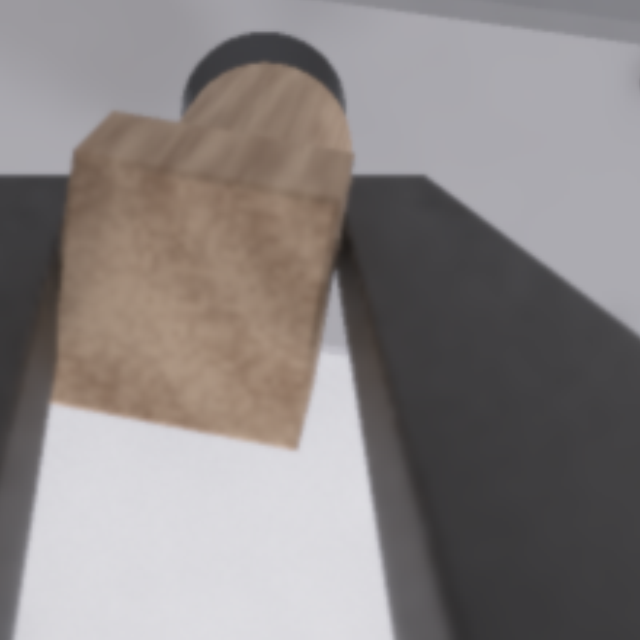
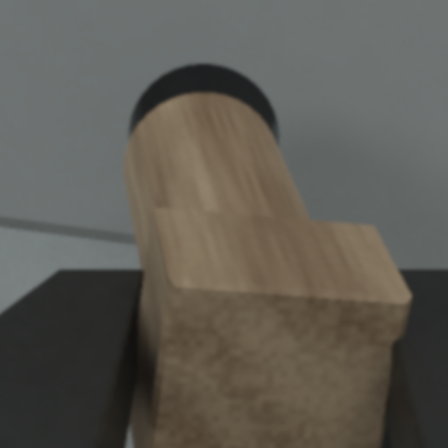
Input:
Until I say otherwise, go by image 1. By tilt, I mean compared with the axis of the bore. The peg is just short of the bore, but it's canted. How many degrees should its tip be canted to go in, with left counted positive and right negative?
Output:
+7.4°
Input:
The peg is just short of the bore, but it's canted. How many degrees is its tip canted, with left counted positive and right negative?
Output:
-7.4°
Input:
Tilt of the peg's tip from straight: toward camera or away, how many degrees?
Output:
Away, 6.9°
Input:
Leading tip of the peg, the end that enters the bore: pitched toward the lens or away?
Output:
Away
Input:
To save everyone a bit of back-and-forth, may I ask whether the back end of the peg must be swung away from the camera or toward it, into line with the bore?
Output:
Away
